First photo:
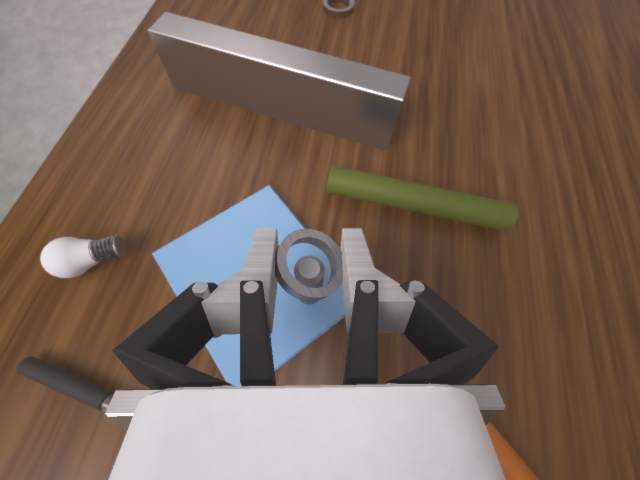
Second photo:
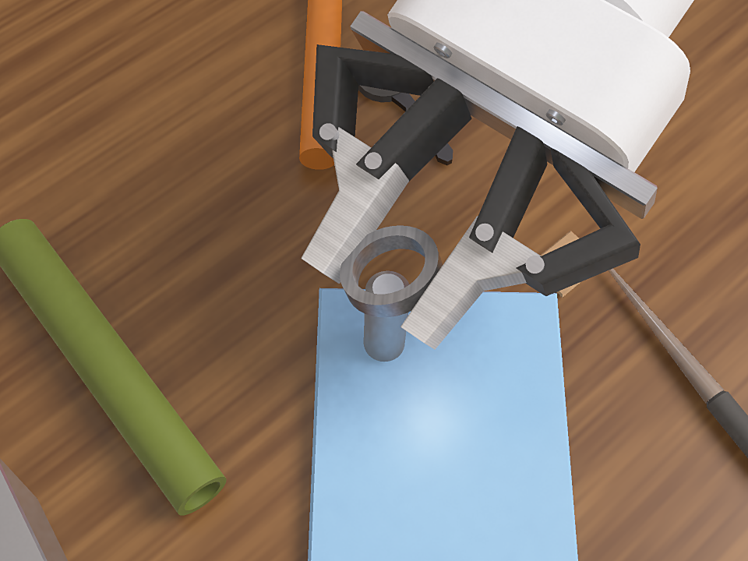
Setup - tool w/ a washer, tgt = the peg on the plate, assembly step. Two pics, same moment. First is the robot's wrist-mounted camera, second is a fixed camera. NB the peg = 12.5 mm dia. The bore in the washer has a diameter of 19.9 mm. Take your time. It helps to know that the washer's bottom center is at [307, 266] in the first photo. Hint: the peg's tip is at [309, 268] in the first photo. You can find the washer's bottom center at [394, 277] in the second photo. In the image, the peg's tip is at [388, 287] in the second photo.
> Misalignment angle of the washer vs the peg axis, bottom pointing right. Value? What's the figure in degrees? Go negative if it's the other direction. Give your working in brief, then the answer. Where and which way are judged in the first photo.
Bottom at [307, 266]
10 mm back along its center line: [317, 257]
If it were straight, that would be at [307, 257]
The difference has a component of 10.1 px right
At about 2.82 px/mm, that's 10.1 / 2.82 = 3.6 mm
Its top leans asin(3.6 / 10) = 21° that way, so its bottom points left
Final answer: -21

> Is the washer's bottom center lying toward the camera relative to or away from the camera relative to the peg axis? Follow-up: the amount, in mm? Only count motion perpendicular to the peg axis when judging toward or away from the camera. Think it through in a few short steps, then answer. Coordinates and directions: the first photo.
The first photo: bottom at [307, 266], peg at [309, 268]
The second photo: bottom at [394, 277], peg at [388, 287]
Let g be the gap along the axis, d the offset away from the first photo's camera, and s the offset to the right in the first photo
s ≈ -0.8 mm
In the first photo it looks 0.5 mm out along the axis: 0.34 g + 0.94 d + 0.01 s = 0.5
In the second photo it looks 2.8 mm out along the axis: 0.47 g - 0.75 d + 0.47 s = 2.8
Solving: g = 4.8 mm, d = -1.2 mm
Final answer: Toward, 1.2 mm

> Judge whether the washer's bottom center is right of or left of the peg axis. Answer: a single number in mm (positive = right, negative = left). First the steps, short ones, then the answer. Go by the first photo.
Bottom at [307, 266], peg at [309, 268]
Gap along the axis ≈ 4.9 mm
Pushed straight on, it lands at [307, 271]
Its miss has a component of 2.1 px left
Scale that way ≈ 2.52 px/mm
Offset = 2.1 / 2.52 = 0.8 mm
Final answer: -0.8

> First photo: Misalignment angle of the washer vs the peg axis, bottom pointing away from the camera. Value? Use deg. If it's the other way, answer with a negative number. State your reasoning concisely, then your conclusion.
Bottom at [307, 266]
10 mm back along its center line: [317, 257]
If it were straight, that would be at [307, 257]
The difference has a component of 0.4 px away from the camera
At about 2.62 px/mm, that's 0.4 / 2.62 = 0.2 mm
Its top leans asin(0.2 / 10) = 1° that way, so its bottom points toward the camera
Final answer: -1

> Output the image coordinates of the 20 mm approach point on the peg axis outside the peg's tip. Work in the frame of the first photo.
[309, 248]

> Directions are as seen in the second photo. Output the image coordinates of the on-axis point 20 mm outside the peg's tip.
[391, 251]

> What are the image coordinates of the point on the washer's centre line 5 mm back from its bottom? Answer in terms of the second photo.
[389, 265]

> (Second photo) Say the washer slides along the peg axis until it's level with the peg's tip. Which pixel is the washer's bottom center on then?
[393, 286]
